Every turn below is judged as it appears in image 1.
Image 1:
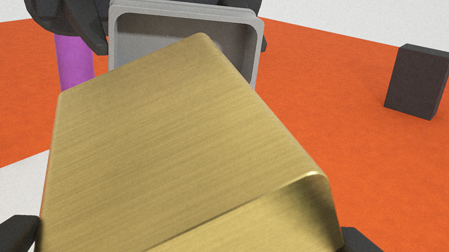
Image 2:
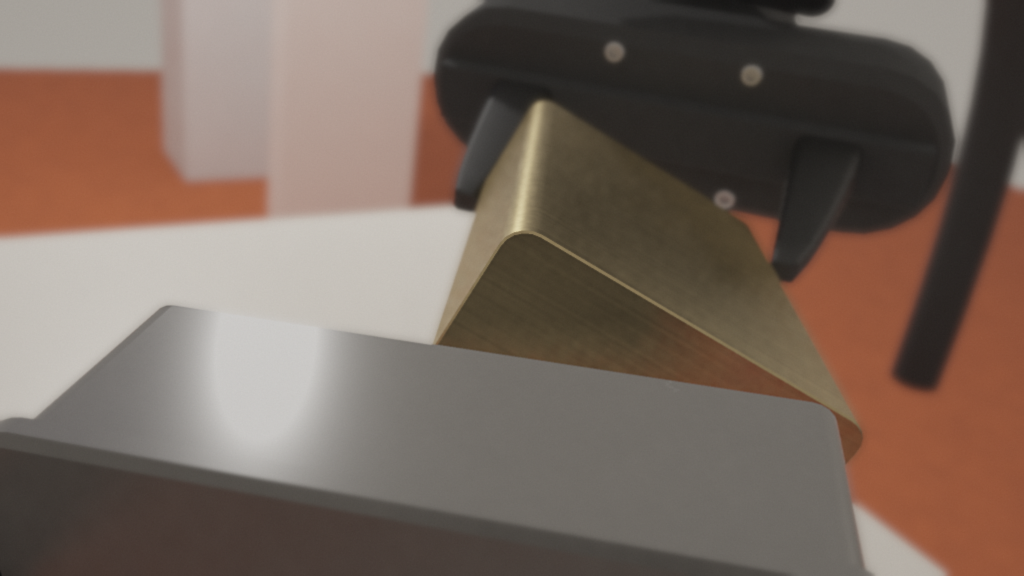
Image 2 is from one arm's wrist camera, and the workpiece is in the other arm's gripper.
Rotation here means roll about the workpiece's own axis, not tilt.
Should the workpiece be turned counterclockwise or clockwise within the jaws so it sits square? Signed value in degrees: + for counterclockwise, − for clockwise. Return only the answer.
-23.9
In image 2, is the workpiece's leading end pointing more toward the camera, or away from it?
Toward
